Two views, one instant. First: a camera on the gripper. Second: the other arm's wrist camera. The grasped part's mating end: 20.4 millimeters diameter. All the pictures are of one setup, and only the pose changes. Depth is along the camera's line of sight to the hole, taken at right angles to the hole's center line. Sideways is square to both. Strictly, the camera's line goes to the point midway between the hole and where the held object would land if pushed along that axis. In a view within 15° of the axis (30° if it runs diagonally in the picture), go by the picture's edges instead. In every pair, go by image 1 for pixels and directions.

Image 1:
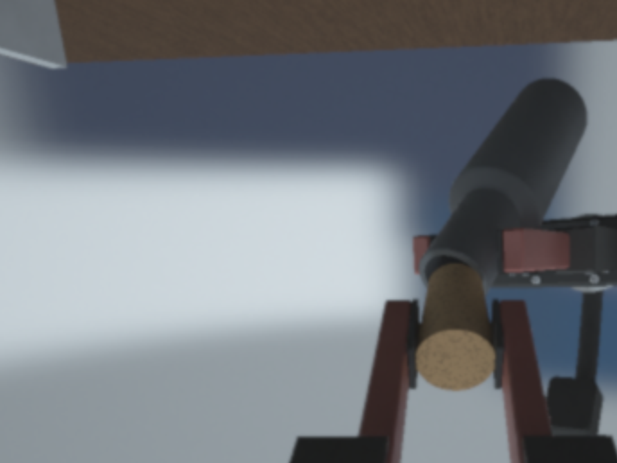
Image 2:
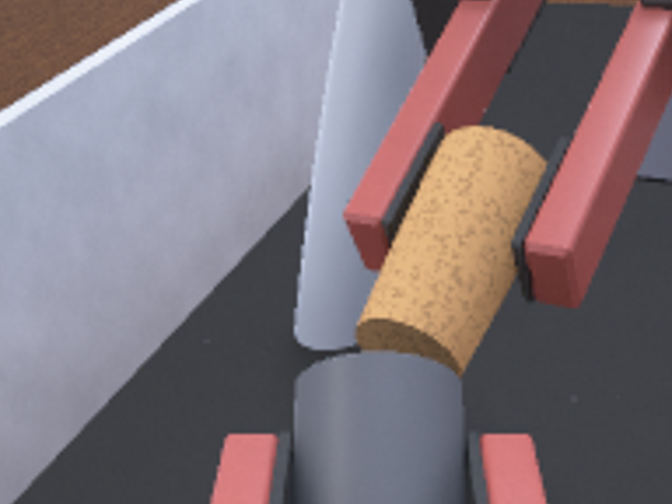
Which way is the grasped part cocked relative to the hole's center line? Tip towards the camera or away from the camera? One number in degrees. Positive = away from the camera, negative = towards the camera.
+19
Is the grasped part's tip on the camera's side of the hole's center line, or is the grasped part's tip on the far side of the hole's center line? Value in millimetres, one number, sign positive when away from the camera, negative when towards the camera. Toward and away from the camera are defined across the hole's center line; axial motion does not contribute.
-4
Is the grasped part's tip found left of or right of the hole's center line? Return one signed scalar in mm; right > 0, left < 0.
+2
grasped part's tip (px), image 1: (455, 287)
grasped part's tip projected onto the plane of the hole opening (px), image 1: (462, 276)

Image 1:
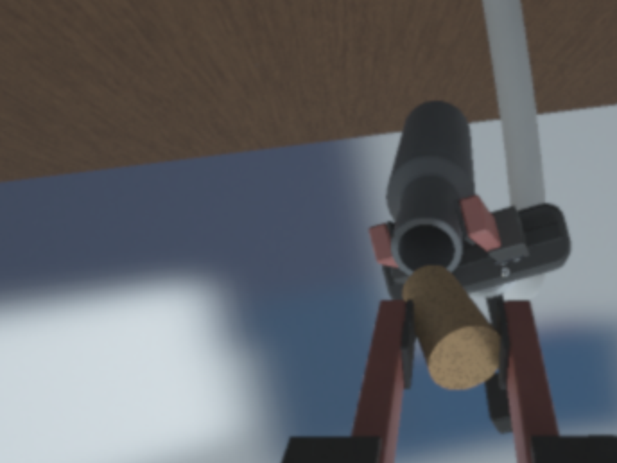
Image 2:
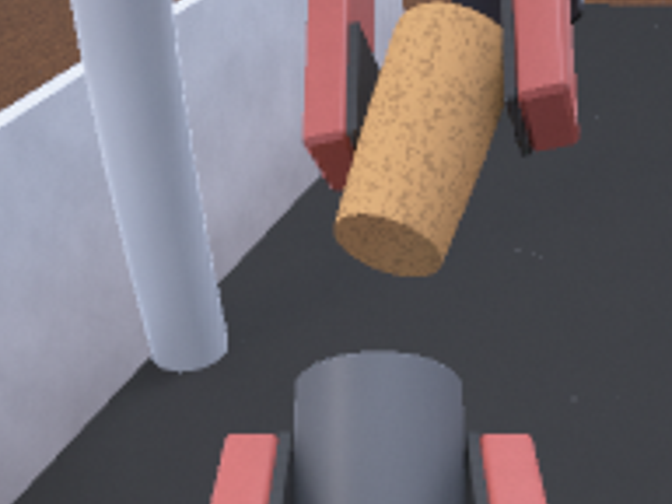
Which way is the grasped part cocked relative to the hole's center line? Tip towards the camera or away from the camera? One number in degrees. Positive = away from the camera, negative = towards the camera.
+4
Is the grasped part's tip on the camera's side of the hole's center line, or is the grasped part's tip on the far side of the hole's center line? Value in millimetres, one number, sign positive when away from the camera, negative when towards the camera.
+1
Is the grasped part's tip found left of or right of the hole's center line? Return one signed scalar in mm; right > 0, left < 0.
+2
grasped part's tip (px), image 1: (429, 289)
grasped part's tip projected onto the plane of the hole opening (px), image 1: (432, 254)

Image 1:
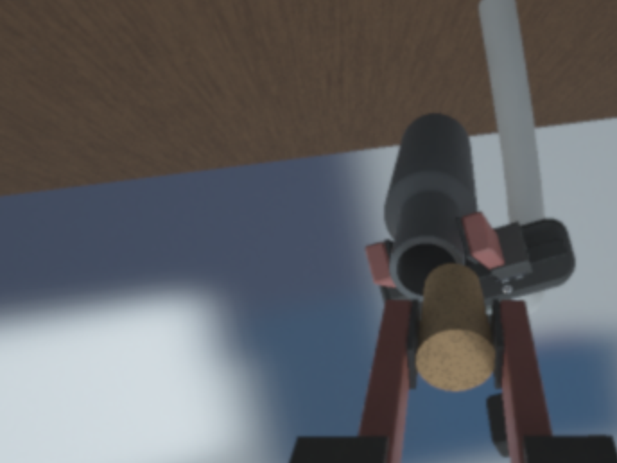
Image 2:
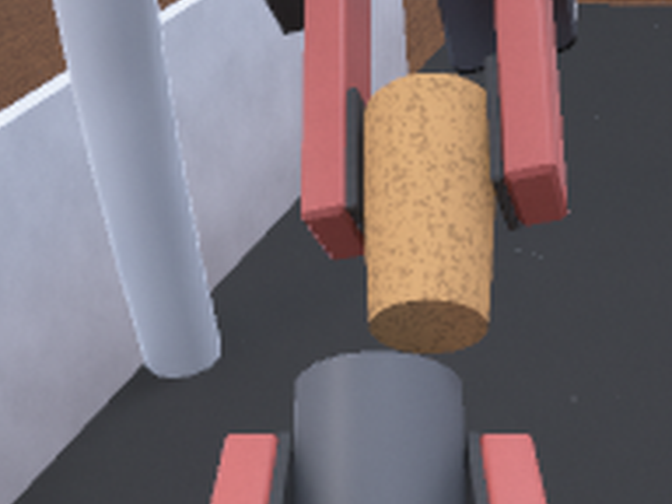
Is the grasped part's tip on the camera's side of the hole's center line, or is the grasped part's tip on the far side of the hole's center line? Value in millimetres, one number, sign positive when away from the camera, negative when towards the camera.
+2
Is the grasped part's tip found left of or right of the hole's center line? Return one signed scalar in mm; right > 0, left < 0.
+9
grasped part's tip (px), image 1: (452, 287)
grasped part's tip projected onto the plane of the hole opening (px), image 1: (452, 275)

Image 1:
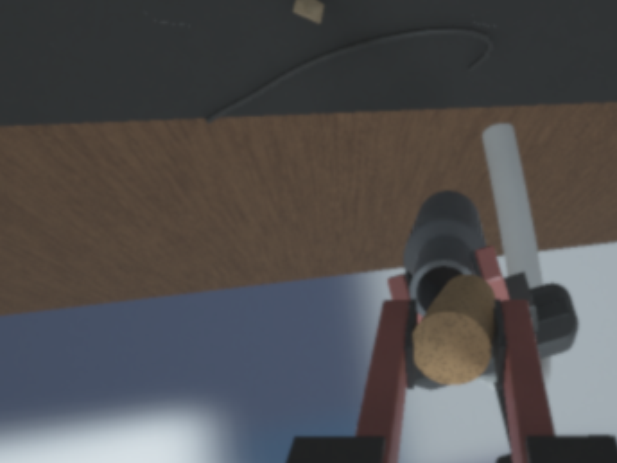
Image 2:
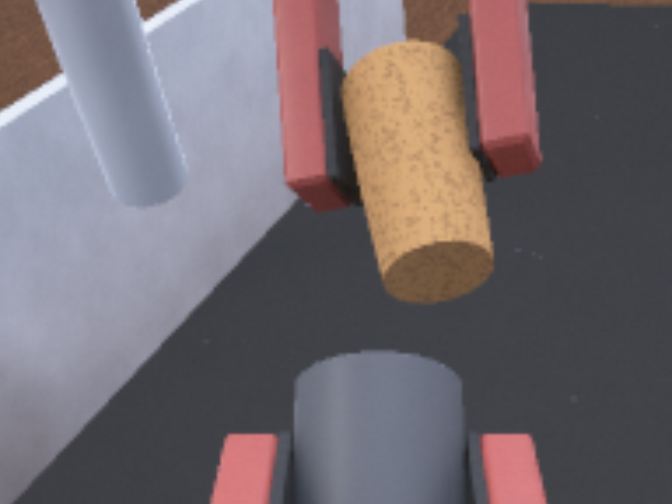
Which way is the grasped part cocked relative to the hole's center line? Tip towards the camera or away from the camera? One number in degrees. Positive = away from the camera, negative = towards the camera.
-1
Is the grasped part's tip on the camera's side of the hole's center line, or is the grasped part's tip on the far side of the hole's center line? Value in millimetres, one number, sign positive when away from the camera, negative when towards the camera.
-4
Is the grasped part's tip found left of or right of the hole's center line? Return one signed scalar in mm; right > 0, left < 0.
+9
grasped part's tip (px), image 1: (468, 300)
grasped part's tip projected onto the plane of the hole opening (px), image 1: (467, 281)

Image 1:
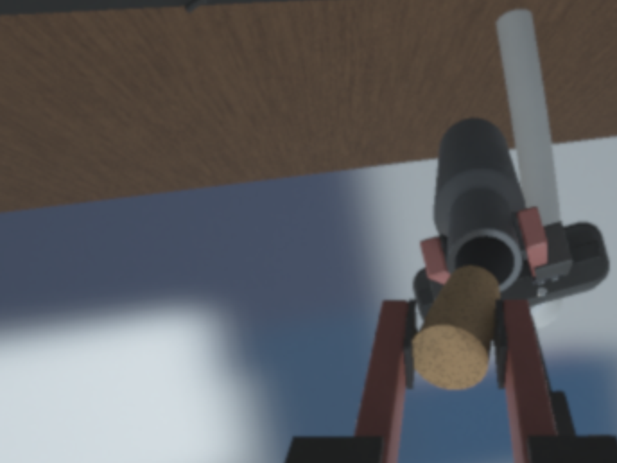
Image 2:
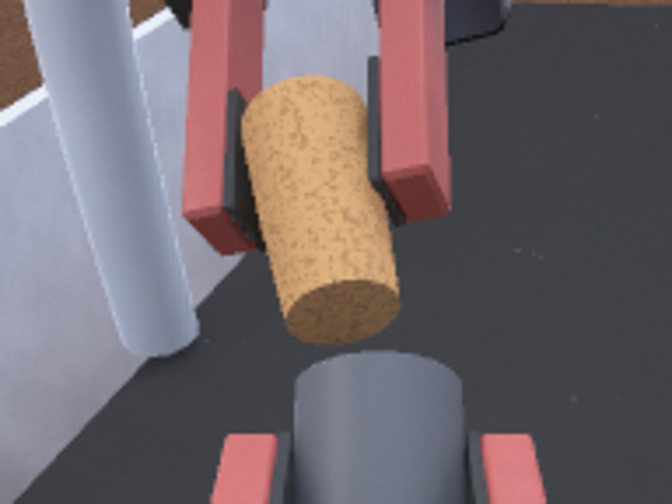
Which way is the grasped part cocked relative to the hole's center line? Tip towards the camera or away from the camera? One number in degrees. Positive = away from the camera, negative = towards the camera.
+2
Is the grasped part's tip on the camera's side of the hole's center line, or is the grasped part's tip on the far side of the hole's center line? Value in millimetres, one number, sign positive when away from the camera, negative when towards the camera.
+4
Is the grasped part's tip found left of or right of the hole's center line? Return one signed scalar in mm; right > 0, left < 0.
-5
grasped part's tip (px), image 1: (472, 290)
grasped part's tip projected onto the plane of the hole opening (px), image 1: (471, 274)

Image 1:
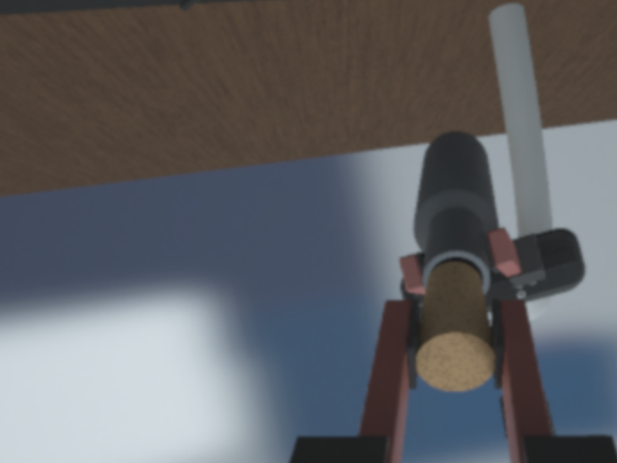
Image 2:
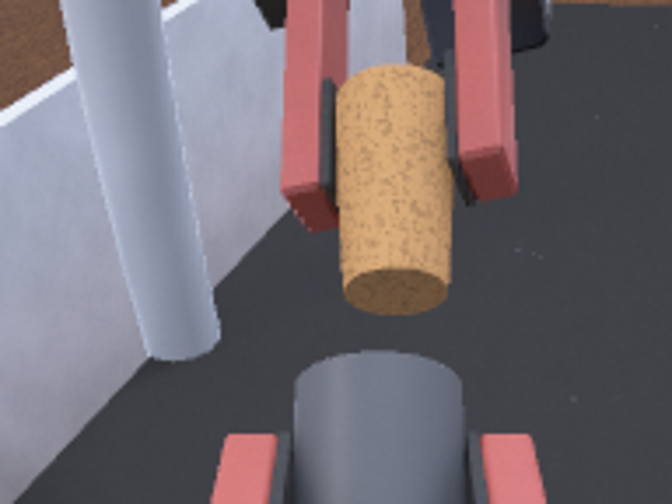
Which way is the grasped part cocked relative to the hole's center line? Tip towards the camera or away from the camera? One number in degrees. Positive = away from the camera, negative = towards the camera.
-2
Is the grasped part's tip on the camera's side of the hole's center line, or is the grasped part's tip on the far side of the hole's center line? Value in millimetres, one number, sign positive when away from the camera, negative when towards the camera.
-12
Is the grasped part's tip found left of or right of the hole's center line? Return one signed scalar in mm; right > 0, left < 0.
-1
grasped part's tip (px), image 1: (454, 285)
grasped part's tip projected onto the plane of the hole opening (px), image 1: (454, 252)
